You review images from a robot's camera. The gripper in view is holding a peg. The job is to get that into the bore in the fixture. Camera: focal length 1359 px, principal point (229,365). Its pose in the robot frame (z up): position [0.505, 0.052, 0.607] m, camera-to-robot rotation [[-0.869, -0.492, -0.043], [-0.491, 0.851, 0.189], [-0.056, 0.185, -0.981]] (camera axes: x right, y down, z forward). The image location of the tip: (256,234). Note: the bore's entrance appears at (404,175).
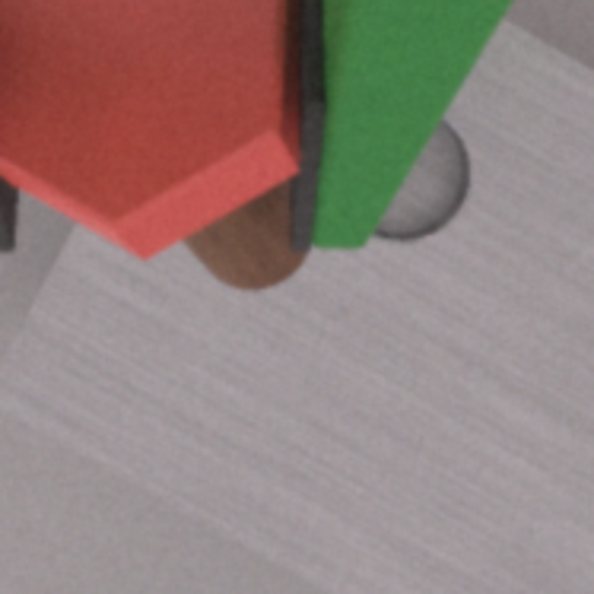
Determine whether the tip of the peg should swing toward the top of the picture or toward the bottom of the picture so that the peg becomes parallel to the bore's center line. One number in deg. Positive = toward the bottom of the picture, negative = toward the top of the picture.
-23

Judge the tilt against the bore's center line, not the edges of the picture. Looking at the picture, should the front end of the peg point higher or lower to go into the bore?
higher

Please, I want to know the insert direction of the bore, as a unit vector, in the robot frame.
[0.00, 0.00, -1.00]

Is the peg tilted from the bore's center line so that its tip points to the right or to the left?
Right

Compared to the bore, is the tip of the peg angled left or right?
Right.

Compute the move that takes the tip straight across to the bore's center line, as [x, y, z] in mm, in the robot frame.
[-10.8, -11.9, 0.0]

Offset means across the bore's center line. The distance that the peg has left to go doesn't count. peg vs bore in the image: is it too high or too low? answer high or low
low

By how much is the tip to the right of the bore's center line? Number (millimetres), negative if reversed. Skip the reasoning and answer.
-15.2

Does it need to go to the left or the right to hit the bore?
right

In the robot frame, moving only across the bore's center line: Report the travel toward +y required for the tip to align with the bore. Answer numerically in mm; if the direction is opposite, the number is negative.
-11.9

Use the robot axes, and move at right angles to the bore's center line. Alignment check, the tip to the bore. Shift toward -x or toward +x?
-x

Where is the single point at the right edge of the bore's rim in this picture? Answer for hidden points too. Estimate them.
(471,175)

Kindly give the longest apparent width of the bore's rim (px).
134

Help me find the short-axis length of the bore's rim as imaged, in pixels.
131

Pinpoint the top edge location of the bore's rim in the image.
(406,107)

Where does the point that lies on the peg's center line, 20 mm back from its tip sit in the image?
(202,159)

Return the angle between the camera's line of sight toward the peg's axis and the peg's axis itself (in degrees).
23

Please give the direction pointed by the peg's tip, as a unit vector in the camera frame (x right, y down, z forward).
[0.25, 0.22, 0.94]

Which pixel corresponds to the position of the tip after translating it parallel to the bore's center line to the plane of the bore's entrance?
(261,221)

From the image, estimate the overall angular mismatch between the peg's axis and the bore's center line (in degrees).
26
